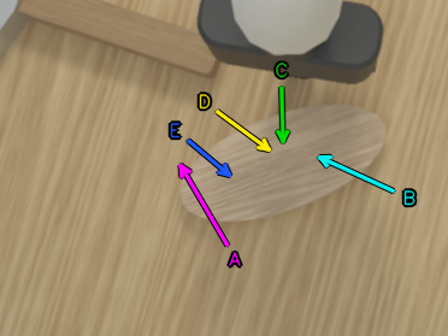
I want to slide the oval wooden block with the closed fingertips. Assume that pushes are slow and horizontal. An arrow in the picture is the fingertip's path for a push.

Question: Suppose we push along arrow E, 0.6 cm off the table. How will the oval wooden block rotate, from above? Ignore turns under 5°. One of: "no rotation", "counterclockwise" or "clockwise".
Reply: counterclockwise
